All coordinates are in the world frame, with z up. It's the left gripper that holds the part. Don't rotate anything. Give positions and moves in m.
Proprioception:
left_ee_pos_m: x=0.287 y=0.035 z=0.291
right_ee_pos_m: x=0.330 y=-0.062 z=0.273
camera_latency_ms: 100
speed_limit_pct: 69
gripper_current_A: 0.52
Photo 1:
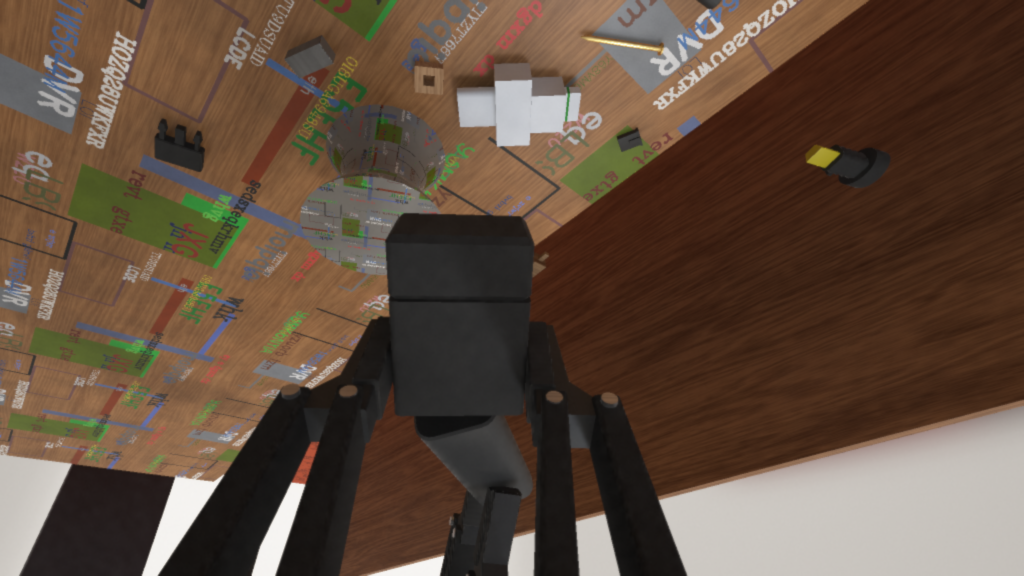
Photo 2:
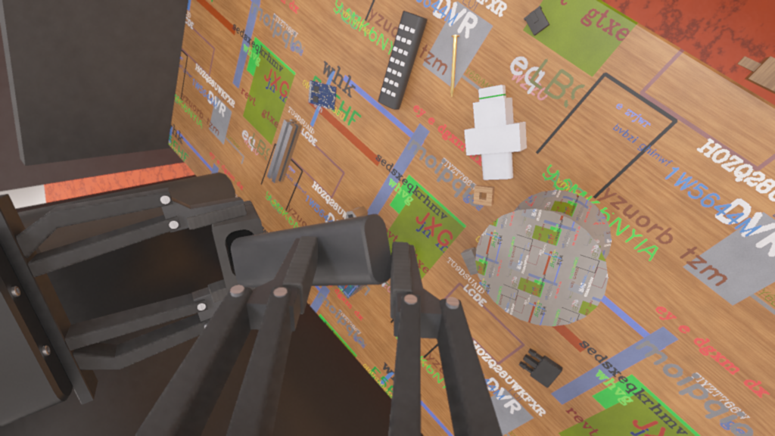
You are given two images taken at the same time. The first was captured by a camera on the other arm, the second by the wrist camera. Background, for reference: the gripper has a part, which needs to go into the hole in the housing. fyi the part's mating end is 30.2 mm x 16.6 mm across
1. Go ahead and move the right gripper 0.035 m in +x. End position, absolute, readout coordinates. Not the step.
x=0.365 y=-0.062 z=0.273
